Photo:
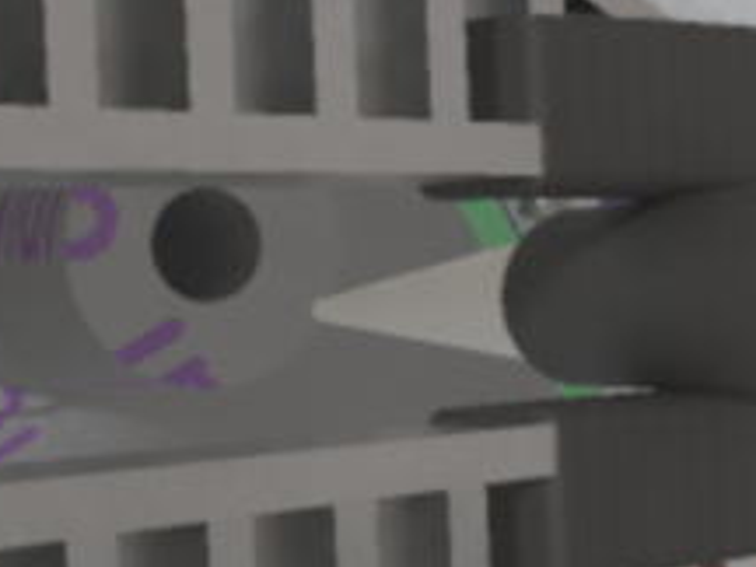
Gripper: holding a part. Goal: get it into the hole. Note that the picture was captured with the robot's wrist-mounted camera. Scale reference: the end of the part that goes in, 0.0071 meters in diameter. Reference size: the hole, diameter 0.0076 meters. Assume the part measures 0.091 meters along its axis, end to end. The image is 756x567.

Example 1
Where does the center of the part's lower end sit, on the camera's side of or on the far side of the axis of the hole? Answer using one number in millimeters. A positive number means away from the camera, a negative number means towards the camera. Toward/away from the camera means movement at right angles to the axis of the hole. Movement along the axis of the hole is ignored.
6.1

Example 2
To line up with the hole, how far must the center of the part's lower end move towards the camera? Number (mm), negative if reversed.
6.1

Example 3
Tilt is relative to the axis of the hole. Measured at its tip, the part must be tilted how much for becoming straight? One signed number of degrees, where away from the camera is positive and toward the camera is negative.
-6°

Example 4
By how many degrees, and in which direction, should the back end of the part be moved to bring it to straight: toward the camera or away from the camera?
6°, away from the camera

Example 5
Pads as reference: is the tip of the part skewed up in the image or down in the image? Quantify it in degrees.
0°

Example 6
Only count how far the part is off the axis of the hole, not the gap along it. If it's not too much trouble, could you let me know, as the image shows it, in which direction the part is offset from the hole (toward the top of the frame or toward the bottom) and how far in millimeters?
Toward the bottom of the frame, 4.9 mm

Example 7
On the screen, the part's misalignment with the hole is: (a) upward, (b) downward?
(b) downward

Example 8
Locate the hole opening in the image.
[206, 244]

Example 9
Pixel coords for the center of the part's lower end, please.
[322, 310]

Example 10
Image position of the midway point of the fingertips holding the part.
[740, 289]

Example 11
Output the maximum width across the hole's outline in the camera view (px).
116 px

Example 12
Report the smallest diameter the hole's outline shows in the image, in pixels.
110 px

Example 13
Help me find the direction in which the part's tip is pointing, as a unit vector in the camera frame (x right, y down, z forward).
[-0.41, 0.05, 0.91]

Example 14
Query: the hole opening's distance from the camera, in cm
18.3 cm

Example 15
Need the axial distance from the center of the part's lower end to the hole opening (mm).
4.0 mm

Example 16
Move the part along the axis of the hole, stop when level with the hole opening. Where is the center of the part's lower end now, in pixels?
[299, 311]

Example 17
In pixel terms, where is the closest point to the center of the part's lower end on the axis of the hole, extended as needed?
[228, 242]

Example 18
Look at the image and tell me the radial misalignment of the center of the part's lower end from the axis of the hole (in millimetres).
7.8 mm
